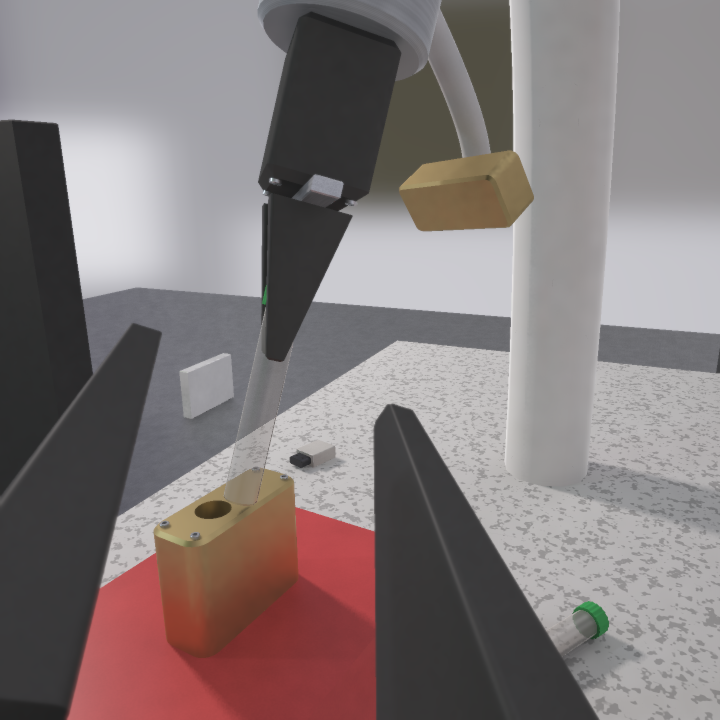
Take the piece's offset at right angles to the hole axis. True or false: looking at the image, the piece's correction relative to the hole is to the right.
False

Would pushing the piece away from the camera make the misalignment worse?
No

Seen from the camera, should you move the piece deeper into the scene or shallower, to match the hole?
Deeper

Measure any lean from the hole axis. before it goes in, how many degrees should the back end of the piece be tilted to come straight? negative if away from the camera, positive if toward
+8.9°

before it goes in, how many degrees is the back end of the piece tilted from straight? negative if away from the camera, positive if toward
-8.9°

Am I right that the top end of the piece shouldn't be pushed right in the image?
Yes
